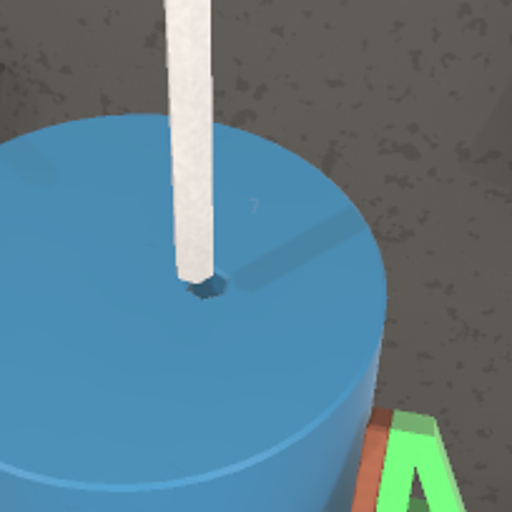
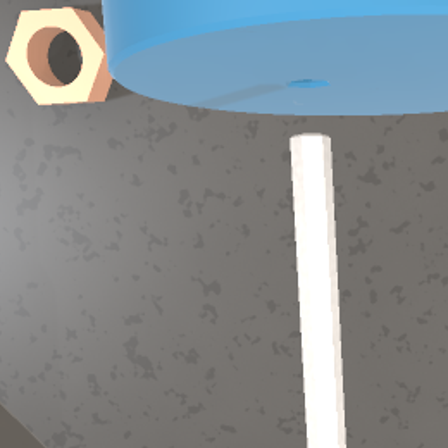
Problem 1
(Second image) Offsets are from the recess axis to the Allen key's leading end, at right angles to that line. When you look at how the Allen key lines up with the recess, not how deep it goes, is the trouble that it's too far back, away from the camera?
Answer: No
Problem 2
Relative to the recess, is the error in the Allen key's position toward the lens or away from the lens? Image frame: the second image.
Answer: Toward the lens
